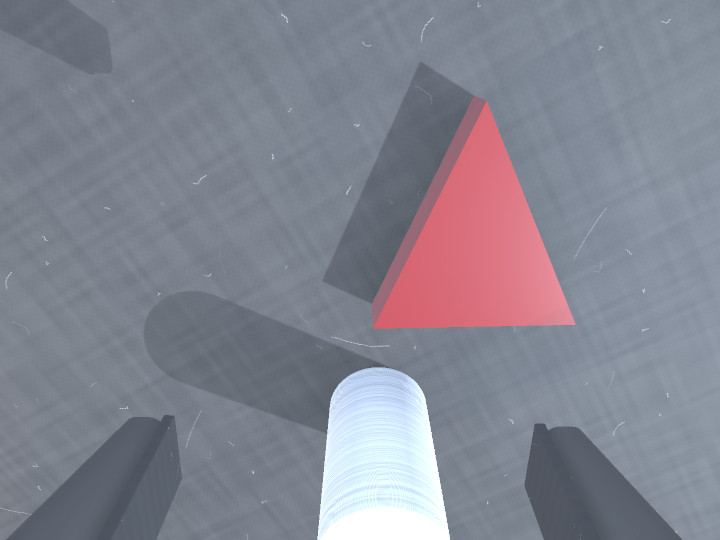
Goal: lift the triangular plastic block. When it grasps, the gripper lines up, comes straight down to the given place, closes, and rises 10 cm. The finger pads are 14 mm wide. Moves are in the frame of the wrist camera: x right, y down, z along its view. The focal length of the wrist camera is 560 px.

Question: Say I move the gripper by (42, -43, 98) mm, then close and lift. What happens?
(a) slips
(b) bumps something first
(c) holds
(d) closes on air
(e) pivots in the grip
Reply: c

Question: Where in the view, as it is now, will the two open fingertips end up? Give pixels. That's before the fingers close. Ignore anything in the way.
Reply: (388, 235) and (562, 239)

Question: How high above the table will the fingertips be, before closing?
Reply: 16 mm
